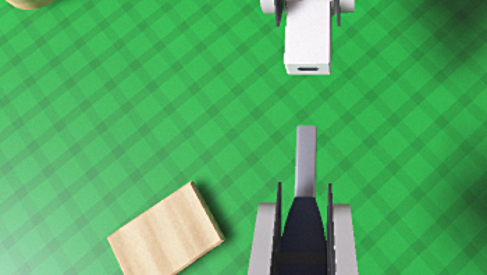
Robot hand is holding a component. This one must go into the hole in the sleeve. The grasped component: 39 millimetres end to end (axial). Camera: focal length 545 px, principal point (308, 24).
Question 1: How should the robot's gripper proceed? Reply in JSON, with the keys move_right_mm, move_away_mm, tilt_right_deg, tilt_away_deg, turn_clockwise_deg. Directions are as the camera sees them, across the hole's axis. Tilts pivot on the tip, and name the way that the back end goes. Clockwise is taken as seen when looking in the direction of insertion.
{"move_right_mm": -0.1, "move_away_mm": 0.0, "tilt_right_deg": 0, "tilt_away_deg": 0, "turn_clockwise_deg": 0}
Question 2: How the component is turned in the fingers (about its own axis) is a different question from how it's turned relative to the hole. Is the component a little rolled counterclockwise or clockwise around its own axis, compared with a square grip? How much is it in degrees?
Unclear from this view: somewhere between 10.0° clockwise and 22.0° counterclockwise. A closer look or another angle would help.
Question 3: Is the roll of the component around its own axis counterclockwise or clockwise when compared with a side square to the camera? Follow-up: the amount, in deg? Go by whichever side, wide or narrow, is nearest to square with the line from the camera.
Hard to tell from this view: somewhere between 20.0° clockwise and 12.0° counterclockwise. A closer look or another angle would help.
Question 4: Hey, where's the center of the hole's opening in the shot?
(308, 69)
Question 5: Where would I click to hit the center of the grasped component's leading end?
(307, 126)
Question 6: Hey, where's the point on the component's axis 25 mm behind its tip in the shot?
(303, 253)
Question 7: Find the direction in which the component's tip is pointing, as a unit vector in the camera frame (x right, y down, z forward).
[0.03, -0.89, 0.46]
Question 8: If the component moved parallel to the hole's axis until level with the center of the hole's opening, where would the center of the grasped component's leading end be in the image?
(308, 69)
